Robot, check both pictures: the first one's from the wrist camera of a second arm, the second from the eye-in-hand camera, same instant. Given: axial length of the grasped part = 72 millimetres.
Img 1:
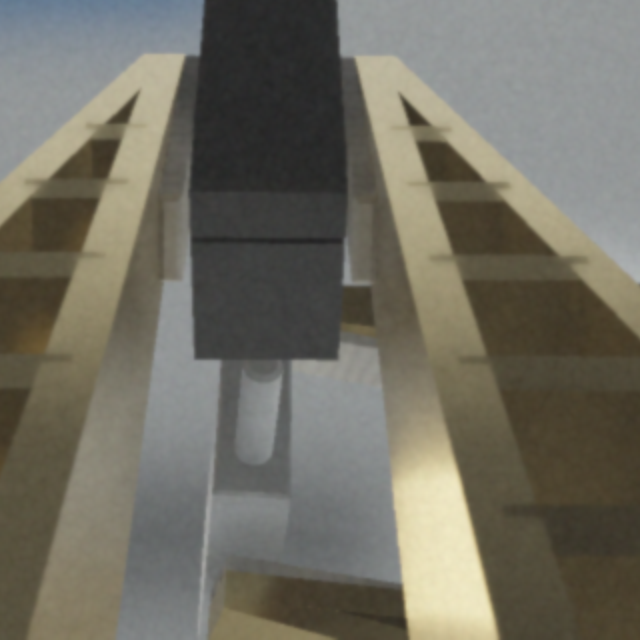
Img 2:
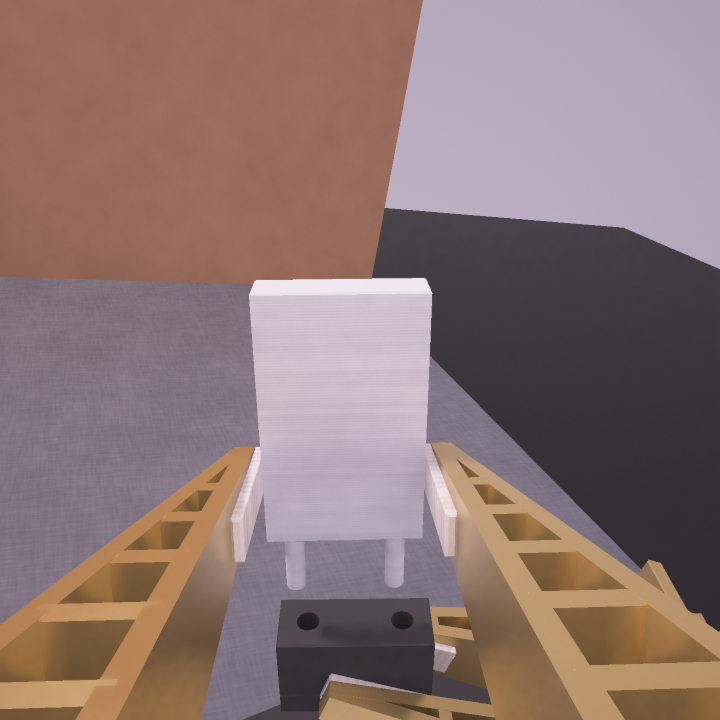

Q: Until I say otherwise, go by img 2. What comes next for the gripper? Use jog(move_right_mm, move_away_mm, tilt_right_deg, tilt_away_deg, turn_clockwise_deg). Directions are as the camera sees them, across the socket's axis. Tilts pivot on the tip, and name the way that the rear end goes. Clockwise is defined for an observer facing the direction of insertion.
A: jog(2.2, -0.1, 0, -4, 1)
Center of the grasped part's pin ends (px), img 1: (266,282)
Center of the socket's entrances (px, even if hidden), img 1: (268,224)
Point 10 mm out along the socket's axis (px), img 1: (267,286)
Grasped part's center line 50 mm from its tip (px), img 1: (238,532)
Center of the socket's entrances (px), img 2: (355,620)
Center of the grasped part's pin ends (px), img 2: (345,584)
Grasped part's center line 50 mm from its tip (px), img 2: (342,391)
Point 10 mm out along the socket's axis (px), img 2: (355,590)
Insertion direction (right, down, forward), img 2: [0.00, 0.89, 0.46]
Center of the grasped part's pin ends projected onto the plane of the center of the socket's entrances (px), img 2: (346,620)
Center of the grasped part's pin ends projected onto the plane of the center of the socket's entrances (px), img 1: (267,209)

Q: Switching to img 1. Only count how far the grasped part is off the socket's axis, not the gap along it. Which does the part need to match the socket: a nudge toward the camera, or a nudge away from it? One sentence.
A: It needs a nudge toward the camera.

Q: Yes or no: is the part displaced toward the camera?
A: No
